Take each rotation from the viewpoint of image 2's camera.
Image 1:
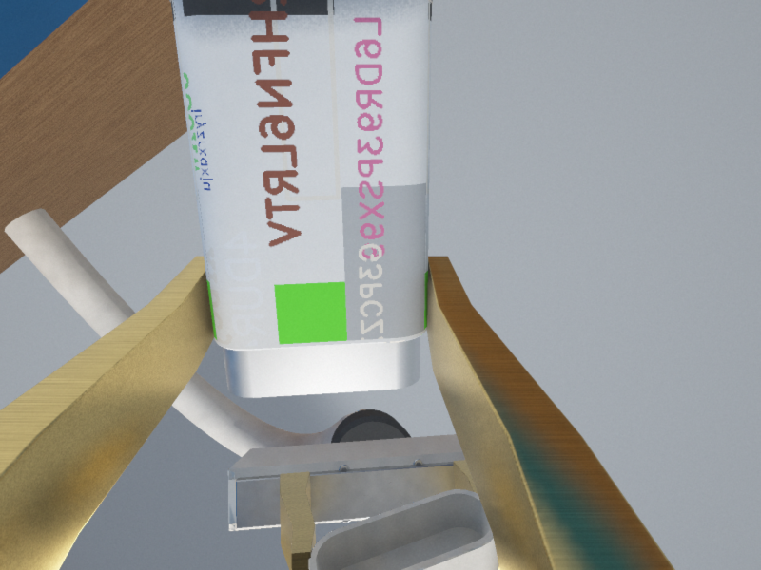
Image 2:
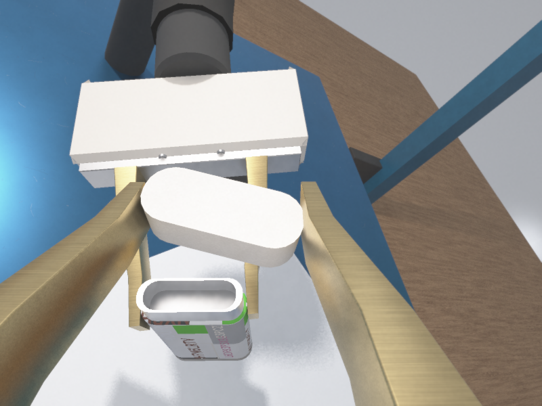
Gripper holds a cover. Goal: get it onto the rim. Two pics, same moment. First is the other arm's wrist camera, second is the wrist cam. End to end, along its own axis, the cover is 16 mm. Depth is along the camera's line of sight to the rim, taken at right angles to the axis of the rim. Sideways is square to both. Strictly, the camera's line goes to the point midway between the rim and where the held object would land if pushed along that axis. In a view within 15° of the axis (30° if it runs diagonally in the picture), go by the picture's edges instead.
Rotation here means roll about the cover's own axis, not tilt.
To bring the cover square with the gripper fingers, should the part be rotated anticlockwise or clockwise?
anticlockwise
